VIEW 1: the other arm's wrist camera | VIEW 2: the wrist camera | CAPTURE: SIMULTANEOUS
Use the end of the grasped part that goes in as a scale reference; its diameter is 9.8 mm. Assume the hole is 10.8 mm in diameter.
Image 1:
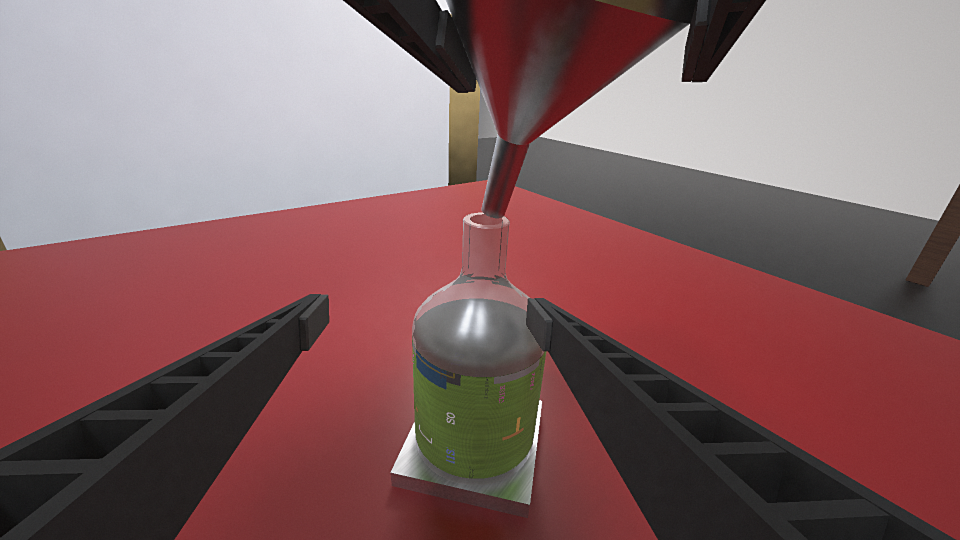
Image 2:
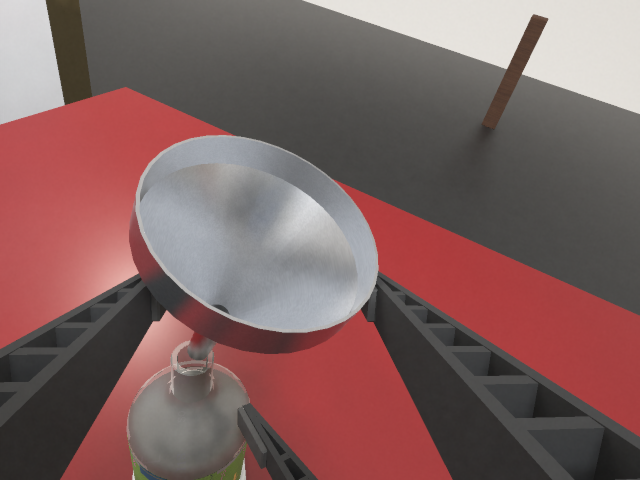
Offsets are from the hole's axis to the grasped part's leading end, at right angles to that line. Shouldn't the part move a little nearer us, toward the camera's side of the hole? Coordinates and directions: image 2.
Yes
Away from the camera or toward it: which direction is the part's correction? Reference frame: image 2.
Toward the camera.
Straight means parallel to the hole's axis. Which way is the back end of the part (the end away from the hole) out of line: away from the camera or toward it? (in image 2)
Toward it
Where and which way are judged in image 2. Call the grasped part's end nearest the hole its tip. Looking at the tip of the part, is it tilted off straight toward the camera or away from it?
Away
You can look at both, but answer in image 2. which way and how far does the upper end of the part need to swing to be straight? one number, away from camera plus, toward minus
+9.3°
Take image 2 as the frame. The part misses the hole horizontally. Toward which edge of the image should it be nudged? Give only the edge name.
left
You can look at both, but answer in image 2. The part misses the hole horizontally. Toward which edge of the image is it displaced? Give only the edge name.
right
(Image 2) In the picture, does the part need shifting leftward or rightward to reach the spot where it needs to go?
It needs shifting leftward.
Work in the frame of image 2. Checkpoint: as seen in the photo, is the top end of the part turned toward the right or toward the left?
right
